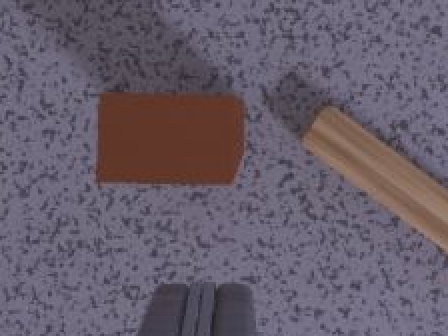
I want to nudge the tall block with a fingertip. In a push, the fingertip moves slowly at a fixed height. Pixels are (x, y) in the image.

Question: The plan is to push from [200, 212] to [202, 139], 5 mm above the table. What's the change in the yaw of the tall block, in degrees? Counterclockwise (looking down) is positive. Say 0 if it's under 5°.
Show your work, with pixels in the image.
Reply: In the image, it goes mostly up.
The center of mass is at [189, 131]. Projected to the push's height, it's at [203, 127].
The push's line passes through the center of mass.
Pushing up, through the center of mass, slides it with almost no turn.
Answer: 0
